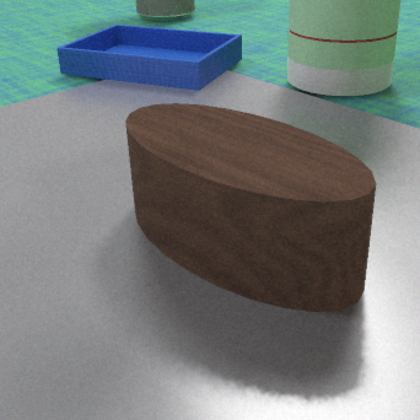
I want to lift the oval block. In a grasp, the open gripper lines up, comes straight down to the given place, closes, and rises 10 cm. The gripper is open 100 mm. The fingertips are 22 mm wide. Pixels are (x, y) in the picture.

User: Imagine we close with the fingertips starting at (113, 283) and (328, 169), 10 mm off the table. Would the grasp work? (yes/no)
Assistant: yes
